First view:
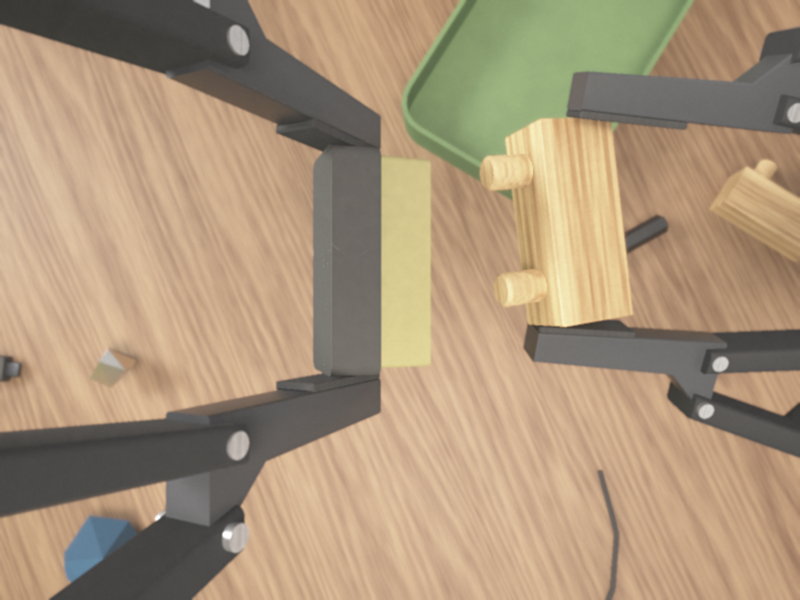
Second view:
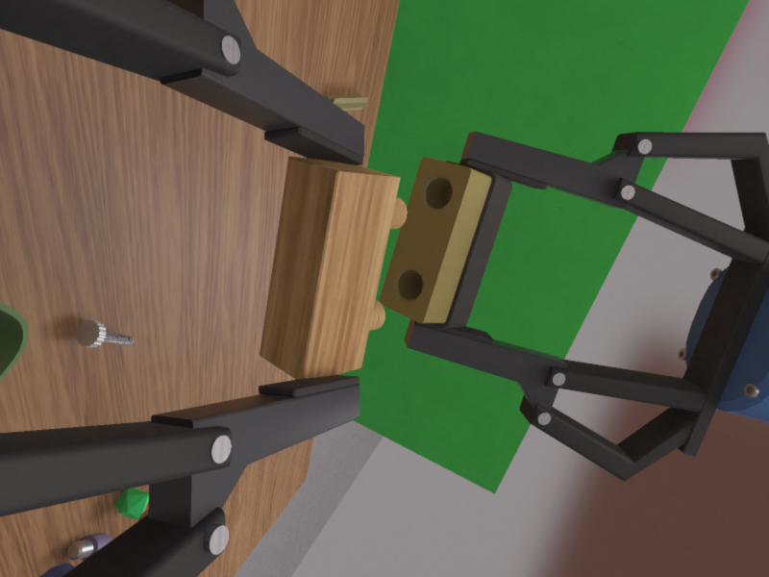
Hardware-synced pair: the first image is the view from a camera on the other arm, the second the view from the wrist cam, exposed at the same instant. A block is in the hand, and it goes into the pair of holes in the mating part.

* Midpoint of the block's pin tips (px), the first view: [493, 232]
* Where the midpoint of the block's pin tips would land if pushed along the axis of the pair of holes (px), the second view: [425, 270]
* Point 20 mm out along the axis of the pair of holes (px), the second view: [381, 231]
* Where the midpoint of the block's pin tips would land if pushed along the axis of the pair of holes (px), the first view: [422, 229]
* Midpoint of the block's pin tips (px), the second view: [385, 264]
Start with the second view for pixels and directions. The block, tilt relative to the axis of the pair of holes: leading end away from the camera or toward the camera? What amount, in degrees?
Toward, 1°
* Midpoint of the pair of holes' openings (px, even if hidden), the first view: [416, 265]
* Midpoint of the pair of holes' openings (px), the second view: [422, 239]
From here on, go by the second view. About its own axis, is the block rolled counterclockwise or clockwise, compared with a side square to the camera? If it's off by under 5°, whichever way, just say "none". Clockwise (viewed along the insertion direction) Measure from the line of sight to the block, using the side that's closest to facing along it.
Clockwise
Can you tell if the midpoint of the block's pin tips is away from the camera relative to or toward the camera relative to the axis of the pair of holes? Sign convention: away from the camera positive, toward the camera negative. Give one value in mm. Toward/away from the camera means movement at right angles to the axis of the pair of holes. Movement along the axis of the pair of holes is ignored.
-2.9
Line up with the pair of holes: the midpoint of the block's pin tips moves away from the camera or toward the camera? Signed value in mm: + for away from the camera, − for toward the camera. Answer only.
2.9
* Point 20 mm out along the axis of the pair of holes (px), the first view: [487, 266]
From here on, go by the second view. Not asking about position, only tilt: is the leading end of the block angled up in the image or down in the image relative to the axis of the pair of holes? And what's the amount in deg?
Up, 8°
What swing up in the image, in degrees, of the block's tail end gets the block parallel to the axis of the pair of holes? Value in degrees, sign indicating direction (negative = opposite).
8
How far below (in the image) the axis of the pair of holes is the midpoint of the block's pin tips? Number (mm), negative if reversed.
9.1
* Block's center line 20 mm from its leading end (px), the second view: [334, 268]
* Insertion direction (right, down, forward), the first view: [-0.94, 0.00, -0.34]
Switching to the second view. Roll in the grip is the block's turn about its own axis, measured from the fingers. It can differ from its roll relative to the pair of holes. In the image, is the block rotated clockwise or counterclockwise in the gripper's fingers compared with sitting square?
clockwise
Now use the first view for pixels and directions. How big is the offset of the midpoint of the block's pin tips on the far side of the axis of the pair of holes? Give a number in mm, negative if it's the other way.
-3.5
